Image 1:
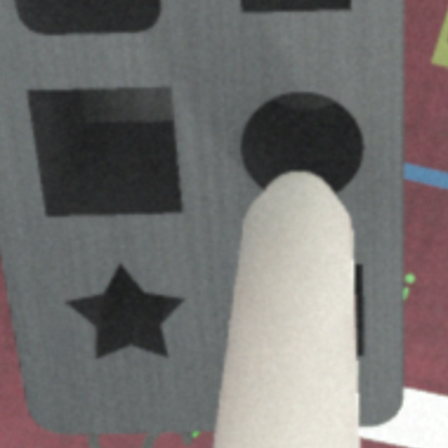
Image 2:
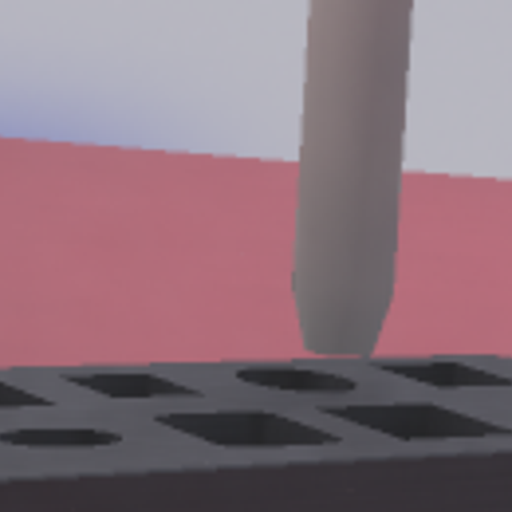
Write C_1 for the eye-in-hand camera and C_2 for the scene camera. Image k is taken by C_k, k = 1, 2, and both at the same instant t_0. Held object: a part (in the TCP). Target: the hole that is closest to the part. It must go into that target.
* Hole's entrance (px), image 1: (302, 148)
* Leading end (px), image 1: (298, 203)
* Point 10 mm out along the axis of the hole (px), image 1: (301, 172)
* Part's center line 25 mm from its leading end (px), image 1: (295, 267)
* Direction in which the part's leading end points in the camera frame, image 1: [0.00, -0.43, 0.90]
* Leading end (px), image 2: (338, 350)
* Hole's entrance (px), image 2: (296, 379)
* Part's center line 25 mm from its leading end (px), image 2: (347, 223)
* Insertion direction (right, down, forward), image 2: [-0.09, 0.99, 0.05]
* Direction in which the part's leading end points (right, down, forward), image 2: [-0.06, 1.00, 0.07]
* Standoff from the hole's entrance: 5.8 mm
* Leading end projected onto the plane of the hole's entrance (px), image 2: (336, 379)
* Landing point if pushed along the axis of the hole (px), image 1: (299, 189)

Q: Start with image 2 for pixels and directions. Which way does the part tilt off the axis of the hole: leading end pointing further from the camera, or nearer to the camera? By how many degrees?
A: 1 deg further

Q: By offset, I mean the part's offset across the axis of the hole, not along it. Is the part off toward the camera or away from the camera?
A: away from the camera

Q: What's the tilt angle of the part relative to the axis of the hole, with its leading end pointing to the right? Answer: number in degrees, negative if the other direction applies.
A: 2

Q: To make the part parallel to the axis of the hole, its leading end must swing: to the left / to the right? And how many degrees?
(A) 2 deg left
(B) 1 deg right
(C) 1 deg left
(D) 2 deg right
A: A

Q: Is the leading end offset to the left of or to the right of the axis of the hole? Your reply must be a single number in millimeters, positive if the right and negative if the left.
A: 7.7

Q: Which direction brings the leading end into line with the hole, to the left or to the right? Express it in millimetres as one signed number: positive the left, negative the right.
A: 7.7
